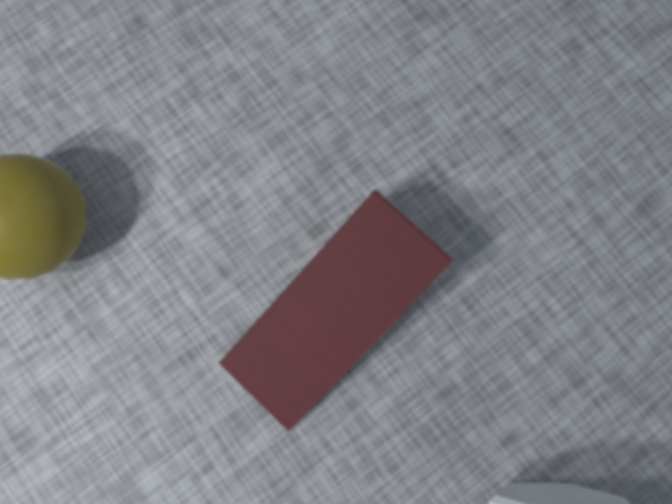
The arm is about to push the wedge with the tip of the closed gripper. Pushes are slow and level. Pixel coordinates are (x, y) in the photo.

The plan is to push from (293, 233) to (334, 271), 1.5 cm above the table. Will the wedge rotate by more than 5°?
No.
